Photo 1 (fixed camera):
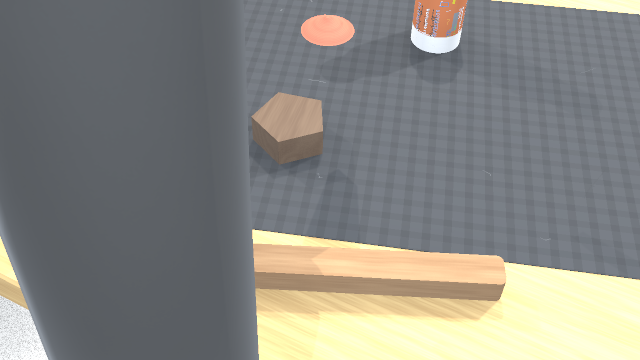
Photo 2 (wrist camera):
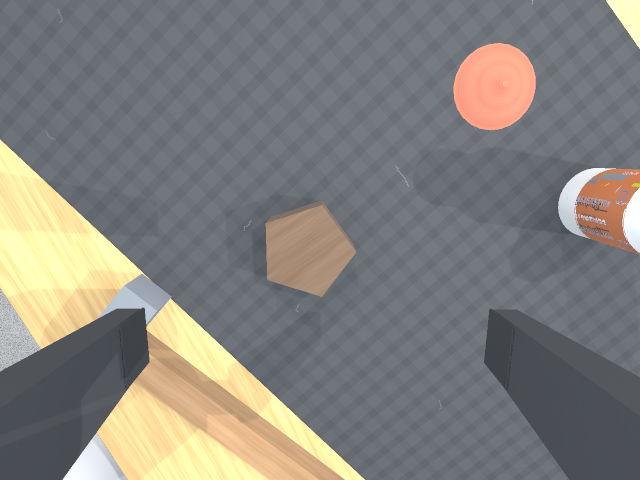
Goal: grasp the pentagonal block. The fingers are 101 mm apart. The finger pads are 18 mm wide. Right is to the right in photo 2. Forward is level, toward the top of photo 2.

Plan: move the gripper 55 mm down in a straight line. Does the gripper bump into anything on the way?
No
